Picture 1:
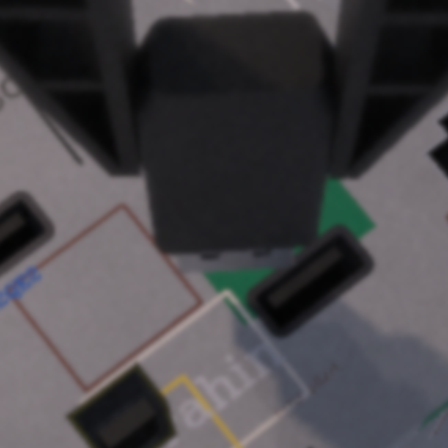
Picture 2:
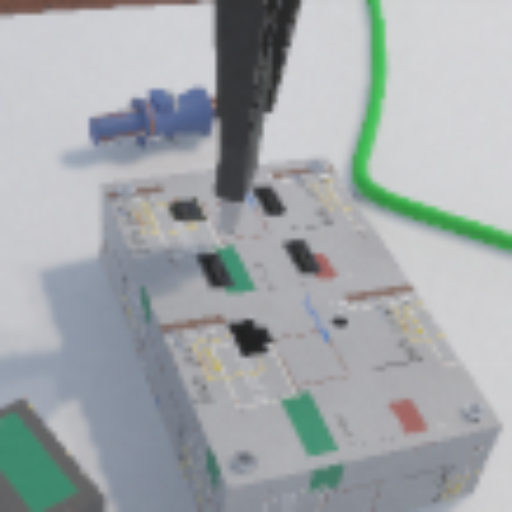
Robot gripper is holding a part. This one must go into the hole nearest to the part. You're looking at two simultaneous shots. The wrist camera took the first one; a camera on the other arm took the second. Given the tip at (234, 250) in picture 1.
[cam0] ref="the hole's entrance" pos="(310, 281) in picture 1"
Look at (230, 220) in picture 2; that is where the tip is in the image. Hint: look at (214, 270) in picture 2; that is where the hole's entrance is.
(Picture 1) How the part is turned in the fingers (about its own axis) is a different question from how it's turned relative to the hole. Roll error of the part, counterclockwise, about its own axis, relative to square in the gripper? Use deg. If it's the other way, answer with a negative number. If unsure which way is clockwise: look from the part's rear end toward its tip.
4
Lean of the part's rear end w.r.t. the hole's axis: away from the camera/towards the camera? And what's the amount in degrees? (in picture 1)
0°
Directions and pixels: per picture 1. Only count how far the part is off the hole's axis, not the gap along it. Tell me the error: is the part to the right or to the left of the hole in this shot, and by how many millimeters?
To the left, 8.5 millimeters
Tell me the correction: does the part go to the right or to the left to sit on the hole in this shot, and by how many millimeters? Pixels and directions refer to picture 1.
To the right, 8.5 millimeters
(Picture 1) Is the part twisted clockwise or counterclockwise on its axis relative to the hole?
clockwise
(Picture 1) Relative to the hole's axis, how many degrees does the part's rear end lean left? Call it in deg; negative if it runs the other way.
0
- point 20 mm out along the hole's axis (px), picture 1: (319, 226)
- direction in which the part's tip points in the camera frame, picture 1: [-0.03, 0.19, 0.98]
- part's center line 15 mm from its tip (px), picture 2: (236, 174)
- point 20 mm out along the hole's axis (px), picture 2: (222, 210)
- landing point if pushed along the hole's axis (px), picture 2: (226, 251)
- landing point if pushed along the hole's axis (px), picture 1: (234, 278)
